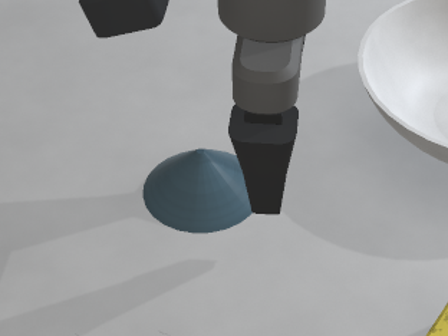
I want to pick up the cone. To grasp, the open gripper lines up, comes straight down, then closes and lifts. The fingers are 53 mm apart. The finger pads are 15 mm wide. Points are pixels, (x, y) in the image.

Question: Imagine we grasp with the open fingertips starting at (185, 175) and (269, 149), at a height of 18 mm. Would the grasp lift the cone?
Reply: No.
